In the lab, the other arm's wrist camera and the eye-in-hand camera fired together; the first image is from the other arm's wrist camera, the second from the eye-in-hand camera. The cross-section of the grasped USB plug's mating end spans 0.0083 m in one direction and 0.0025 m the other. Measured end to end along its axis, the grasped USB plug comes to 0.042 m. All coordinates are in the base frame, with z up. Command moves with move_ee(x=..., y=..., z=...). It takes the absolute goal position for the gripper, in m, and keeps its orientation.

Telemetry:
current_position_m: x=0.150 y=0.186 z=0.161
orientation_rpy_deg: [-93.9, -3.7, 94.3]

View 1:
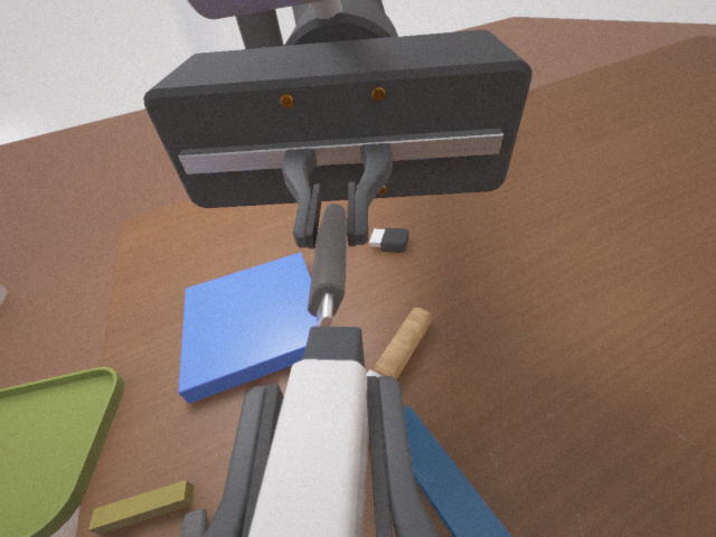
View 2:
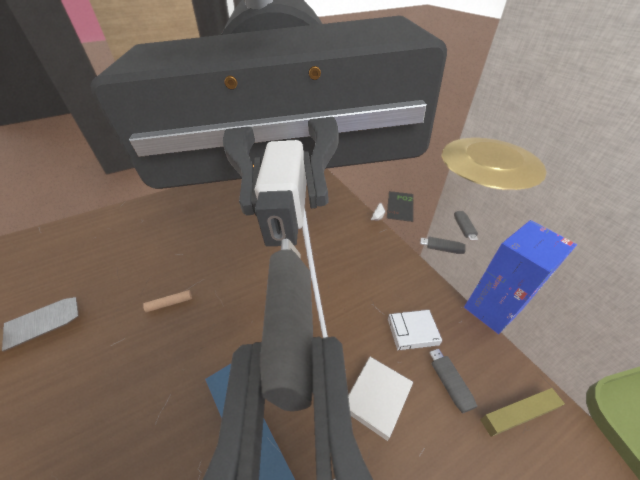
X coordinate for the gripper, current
0.150
